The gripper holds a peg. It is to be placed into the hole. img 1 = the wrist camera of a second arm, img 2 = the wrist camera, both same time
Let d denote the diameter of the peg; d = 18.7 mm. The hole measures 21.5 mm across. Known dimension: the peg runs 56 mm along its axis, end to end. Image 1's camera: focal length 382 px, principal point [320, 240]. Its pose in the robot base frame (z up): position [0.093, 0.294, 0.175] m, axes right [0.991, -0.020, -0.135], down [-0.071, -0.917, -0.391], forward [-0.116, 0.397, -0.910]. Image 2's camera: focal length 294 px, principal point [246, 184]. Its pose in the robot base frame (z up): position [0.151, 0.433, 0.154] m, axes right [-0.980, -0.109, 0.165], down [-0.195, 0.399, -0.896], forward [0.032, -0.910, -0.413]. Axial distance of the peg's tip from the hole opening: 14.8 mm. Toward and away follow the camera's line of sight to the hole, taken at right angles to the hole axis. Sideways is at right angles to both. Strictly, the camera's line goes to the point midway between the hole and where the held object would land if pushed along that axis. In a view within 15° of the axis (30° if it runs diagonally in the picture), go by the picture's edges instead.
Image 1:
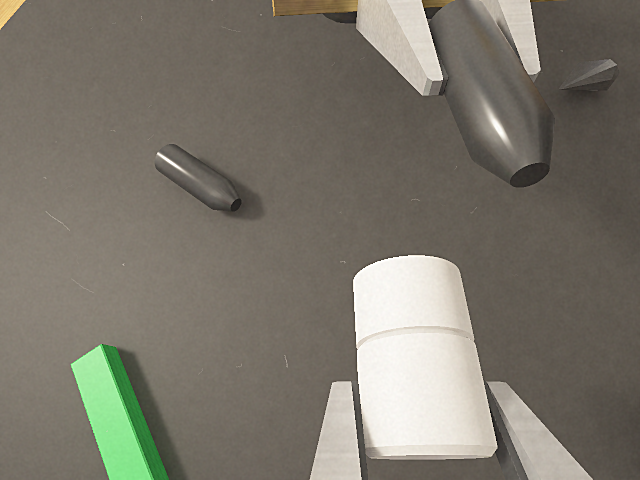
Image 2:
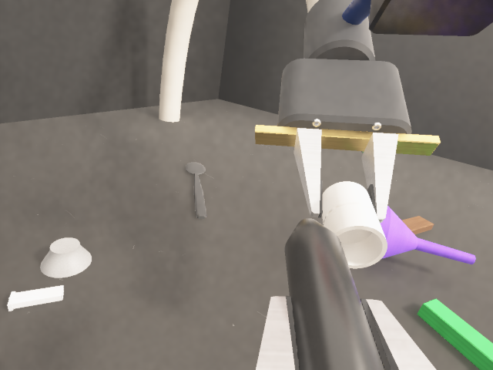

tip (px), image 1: [529, 175]
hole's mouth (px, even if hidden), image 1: [405, 281]
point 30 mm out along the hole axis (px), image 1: [393, 185]
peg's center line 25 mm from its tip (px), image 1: [490, 100]
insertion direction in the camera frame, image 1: [0.00, 0.85, -0.52]
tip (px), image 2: [307, 226]
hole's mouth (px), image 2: [356, 248]
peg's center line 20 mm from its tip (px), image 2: [317, 268]
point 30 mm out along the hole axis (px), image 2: [371, 307]
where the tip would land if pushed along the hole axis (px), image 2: [306, 203]
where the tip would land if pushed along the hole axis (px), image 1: [551, 233]
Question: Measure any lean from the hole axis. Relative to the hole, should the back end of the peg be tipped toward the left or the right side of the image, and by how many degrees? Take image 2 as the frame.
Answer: Toward the left side, 5 degrees
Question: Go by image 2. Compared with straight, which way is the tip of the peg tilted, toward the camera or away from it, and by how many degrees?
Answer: Toward the camera, 2°
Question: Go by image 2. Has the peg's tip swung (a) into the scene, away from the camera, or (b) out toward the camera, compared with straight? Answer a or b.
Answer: b
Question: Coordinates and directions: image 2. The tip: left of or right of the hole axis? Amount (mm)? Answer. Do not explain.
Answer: 17.2 mm left
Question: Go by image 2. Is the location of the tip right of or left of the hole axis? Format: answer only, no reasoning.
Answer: left
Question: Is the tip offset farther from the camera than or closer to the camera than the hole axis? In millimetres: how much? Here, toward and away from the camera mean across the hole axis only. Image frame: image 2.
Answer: 27.7 mm closer
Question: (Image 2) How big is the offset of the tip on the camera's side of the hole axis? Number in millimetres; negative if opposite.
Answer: 27.7
